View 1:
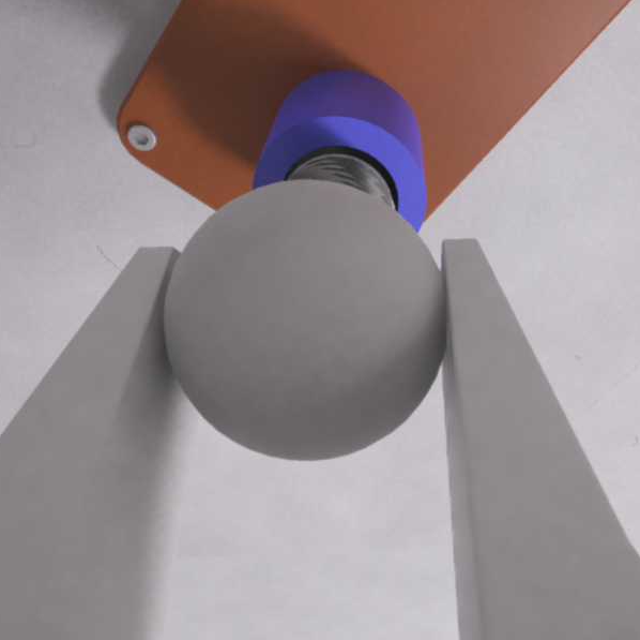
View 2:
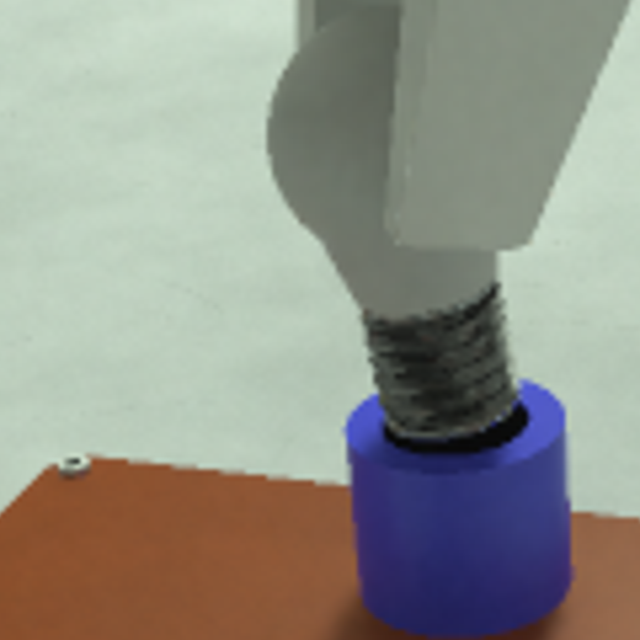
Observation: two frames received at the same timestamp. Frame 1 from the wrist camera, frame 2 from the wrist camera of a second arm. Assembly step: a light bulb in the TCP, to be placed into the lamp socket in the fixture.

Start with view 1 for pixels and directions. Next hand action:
Swing the light bulb's back end 8° away from the viewer, pivoting on its leading end. Then slide it straight in.
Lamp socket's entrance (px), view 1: (340, 201)
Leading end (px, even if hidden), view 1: (338, 207)
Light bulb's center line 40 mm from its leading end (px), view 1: (305, 345)
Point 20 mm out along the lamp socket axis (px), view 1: (330, 273)
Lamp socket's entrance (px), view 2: (454, 421)
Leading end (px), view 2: (453, 406)
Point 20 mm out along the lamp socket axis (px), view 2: (444, 265)
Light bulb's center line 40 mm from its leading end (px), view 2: (383, 93)
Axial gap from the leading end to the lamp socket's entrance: 2 mm
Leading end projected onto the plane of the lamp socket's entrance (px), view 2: (454, 422)
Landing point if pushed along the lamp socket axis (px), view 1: (339, 201)

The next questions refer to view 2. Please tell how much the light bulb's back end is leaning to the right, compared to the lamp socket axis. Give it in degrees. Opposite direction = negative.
-8

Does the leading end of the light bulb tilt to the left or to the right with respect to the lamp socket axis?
Right
